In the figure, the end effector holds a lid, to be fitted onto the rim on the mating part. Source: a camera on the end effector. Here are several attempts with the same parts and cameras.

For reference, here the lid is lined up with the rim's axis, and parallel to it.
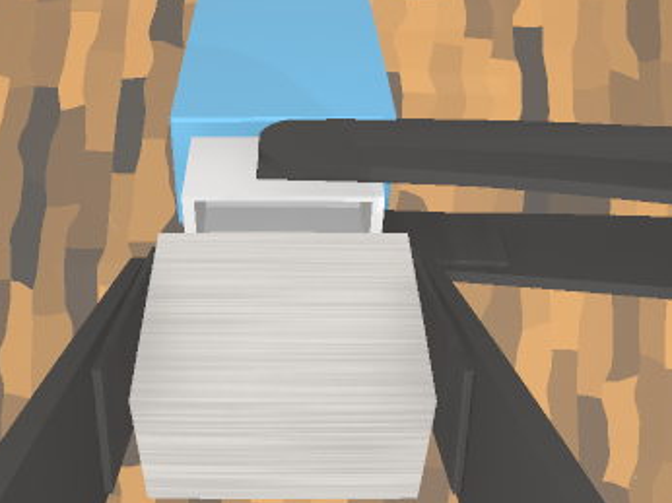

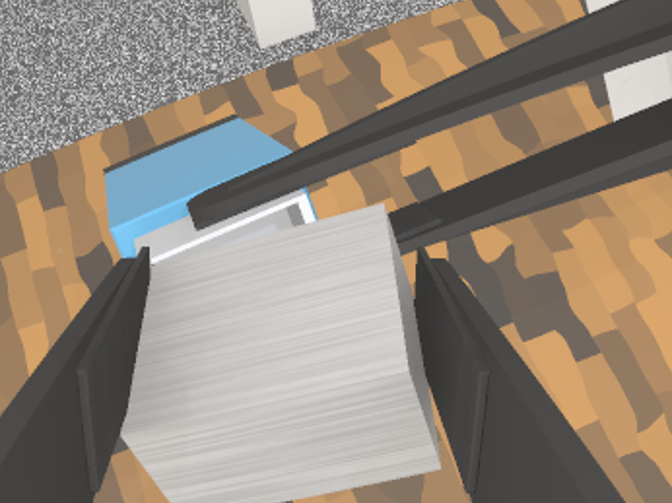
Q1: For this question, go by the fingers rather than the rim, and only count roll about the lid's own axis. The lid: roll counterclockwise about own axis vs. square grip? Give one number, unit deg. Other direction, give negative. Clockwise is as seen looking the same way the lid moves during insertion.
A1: 19

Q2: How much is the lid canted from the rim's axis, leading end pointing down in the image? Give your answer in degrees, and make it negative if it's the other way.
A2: -23

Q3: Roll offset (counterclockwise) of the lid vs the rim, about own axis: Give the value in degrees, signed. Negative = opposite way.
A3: 1

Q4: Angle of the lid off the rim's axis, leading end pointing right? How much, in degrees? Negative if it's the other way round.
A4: 11

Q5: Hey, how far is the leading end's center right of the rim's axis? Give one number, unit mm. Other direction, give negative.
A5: 3.2

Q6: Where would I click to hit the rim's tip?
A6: (238, 266)

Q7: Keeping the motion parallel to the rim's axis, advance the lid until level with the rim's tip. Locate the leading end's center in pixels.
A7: (255, 243)

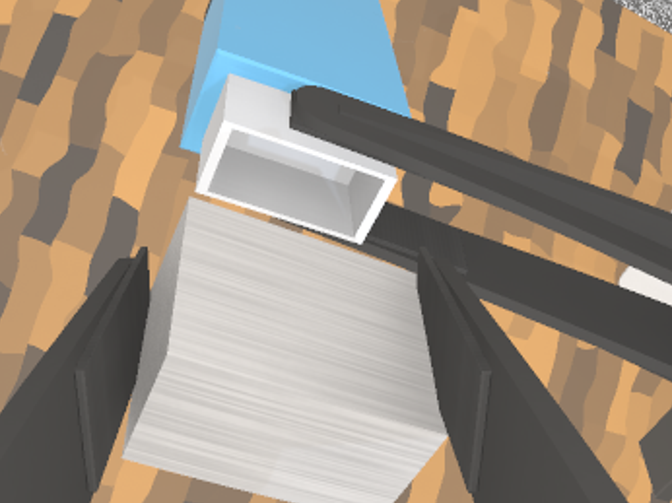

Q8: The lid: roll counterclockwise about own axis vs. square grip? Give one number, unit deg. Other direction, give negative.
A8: -23

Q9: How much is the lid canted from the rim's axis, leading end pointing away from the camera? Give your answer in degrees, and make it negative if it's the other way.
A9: 1

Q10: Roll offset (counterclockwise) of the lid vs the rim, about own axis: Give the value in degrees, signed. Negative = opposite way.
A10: -1

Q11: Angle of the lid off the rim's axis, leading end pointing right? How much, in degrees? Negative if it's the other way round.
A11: 0

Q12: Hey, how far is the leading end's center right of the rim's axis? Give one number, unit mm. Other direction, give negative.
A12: -2.6

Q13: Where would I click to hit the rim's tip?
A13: (296, 185)

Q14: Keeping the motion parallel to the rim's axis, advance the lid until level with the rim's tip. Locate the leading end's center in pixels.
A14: (281, 190)

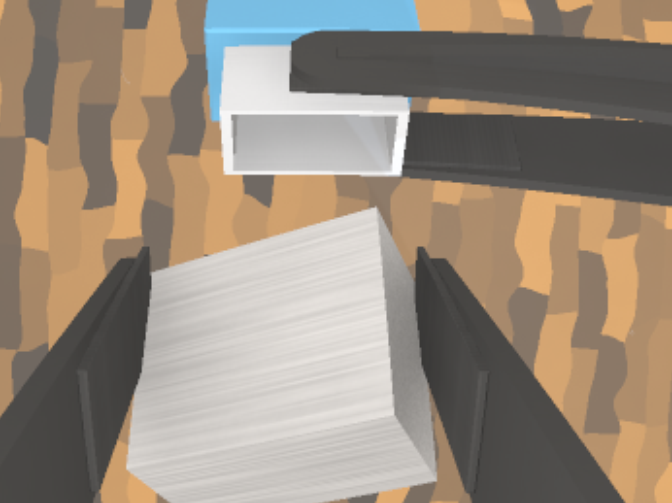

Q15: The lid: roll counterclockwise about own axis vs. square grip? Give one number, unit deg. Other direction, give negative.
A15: 24

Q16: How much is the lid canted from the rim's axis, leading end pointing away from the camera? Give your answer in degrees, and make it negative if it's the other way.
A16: 1

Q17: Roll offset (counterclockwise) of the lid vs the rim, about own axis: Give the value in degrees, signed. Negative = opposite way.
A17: 24

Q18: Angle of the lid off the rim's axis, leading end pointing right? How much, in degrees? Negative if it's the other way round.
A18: 0

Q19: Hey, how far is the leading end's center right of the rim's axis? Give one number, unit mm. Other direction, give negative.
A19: -5.1

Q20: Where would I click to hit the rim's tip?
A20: (313, 143)

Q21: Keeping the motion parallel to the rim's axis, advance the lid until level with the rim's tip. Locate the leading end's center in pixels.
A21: (284, 143)

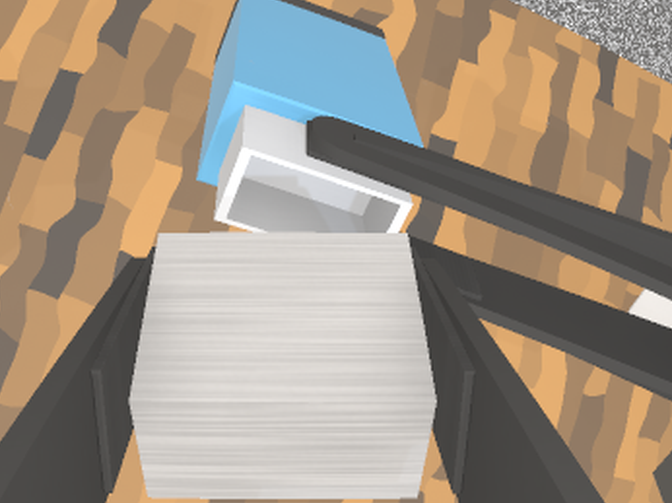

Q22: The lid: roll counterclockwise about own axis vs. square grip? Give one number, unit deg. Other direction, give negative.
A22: 0

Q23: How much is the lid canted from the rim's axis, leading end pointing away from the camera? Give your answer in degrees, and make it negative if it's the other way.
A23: -5

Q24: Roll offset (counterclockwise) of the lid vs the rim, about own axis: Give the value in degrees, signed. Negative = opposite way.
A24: 21

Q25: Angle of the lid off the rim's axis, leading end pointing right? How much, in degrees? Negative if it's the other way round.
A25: 1

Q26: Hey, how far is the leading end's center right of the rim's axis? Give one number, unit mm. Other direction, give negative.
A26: -5.4

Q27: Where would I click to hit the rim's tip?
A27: (313, 211)

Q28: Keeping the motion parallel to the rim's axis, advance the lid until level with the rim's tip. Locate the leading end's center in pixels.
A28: (281, 201)
